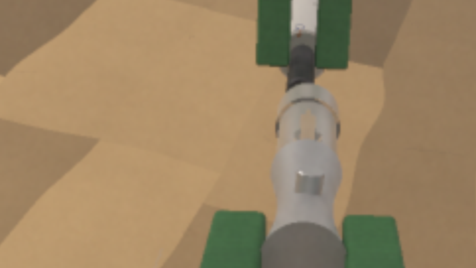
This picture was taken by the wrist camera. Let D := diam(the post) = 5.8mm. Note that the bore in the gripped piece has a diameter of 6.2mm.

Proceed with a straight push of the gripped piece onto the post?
Not yet. Shift the gripped piece 1.8 mm left and 1.0 mm up in the image. Then push it straight on.
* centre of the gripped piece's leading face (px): [308, 113]
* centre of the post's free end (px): [300, 91]
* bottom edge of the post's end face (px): [300, 103]
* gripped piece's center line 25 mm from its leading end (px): [306, 151]
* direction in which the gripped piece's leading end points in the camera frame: [0.02, -0.34, 0.94]
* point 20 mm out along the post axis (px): [298, 117]

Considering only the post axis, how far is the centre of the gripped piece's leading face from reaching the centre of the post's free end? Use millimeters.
Hard to tell from nearly end-on: roughly 0 to 22 mm. A side view would settle it.
